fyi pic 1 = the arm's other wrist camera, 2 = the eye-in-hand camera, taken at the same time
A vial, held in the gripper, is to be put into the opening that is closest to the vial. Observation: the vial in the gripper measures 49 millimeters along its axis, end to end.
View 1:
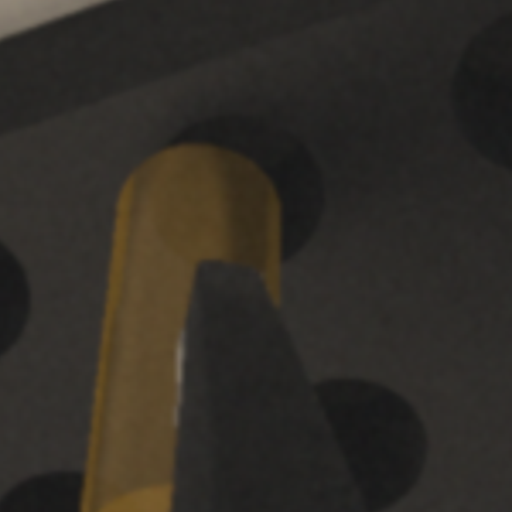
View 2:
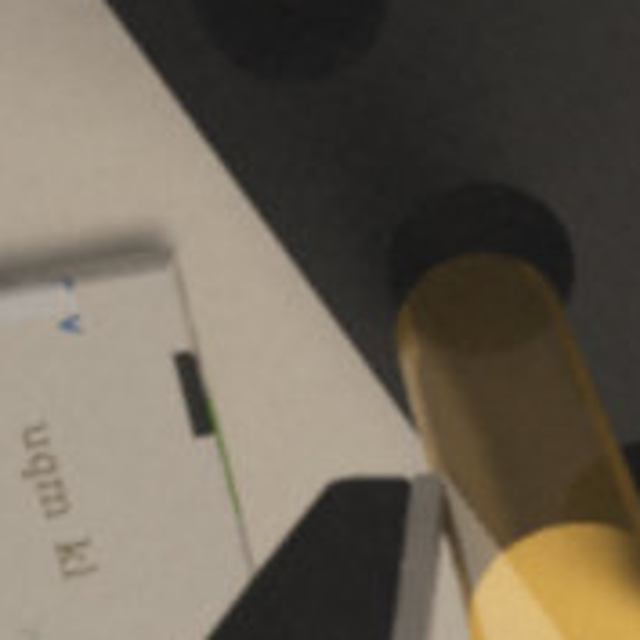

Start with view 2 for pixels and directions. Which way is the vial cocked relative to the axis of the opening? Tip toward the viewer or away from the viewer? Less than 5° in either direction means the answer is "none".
none
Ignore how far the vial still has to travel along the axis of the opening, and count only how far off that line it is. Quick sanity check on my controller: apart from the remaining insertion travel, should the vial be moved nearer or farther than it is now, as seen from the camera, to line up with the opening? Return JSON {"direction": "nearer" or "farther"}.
{"direction": "nearer"}
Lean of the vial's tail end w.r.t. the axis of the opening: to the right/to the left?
right
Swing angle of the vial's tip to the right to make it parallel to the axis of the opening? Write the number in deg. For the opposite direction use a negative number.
5.1
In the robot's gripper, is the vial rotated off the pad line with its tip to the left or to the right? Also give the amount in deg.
9.5° left
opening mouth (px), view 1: (236, 196)
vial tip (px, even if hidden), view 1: (199, 209)
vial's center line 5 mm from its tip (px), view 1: (197, 240)
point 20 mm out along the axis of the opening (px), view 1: (234, 302)
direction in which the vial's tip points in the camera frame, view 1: [-0.01, -0.60, 0.80]
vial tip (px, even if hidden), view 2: (479, 327)
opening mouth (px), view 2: (481, 269)
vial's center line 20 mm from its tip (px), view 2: (513, 431)
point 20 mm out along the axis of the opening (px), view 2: (492, 367)
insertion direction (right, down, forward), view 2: [-0.12, -0.46, 0.88]
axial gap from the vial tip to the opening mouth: 4.8 mm
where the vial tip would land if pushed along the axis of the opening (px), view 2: (477, 305)
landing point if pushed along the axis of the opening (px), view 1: (200, 186)
